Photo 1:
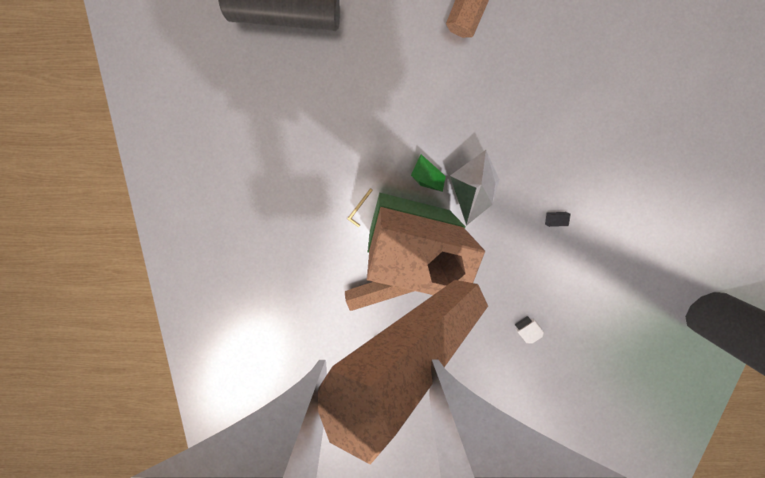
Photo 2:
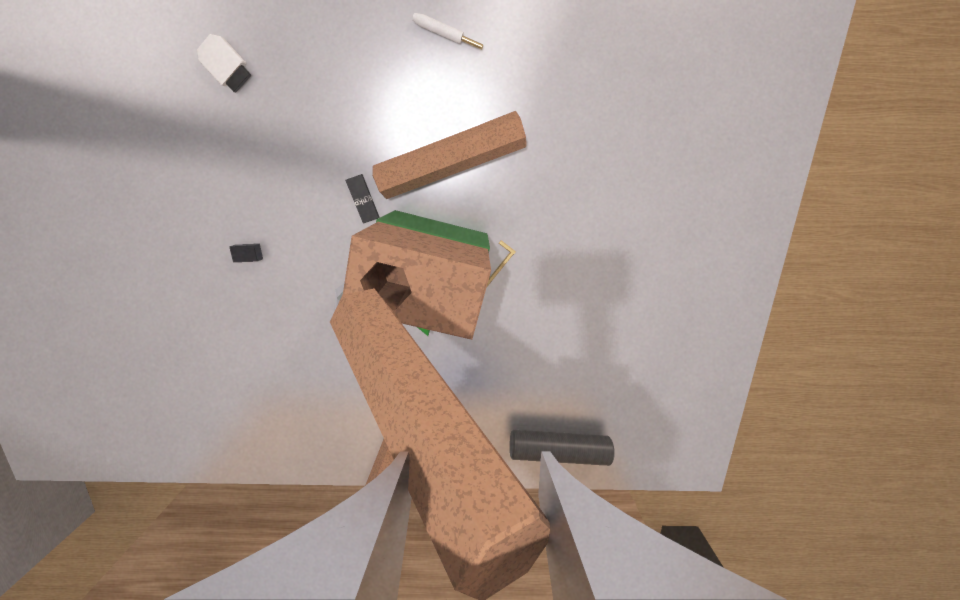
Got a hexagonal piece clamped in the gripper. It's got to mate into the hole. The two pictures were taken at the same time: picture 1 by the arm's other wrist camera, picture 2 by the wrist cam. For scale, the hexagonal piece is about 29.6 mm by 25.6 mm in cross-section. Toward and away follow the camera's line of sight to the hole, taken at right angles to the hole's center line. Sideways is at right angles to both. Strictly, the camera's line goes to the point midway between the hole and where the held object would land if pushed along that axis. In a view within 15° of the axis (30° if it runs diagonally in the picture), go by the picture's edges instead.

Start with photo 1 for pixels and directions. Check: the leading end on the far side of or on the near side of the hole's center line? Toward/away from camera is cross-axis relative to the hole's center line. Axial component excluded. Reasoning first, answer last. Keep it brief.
Photo 1: leading end at [464, 300], hole at [446, 269]
Photo 2: leading end at [360, 314], hole at [386, 286]
Let g be the gap along the axis, d the offset away from photo 1's camera, and s the offset to the right in photo 1
s ≈ 1.4 mm
In photo 1 it looks 23.0 mm out along the axis: 0.45 g + 0.89 d - 0.01 s = 23.0
In photo 2 it looks 17.9 mm out along the axis: 0.35 g - 0.36 d + 0.86 s = 17.9
Solving: g = 48.9 mm, d = 1.1 mm
Answer: Far side
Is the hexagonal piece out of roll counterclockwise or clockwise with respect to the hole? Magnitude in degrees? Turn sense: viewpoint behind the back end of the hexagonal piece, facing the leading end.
Counterclockwise, 14 deg
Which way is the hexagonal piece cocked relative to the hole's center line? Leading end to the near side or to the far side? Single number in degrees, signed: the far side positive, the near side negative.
25
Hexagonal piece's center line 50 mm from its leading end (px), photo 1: [439, 326]
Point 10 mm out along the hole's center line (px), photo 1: [449, 274]
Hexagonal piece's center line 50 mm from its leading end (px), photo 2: [396, 373]
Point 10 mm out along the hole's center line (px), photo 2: [382, 291]
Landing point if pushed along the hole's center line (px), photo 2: [382, 285]
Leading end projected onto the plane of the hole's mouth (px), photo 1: [448, 269]
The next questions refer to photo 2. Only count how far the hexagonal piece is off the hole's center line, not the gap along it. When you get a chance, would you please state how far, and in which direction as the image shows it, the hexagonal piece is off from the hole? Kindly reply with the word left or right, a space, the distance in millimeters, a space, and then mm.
left 1.8 mm
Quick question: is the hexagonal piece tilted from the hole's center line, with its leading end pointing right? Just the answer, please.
No
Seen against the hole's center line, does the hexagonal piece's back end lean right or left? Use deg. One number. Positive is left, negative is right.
-30
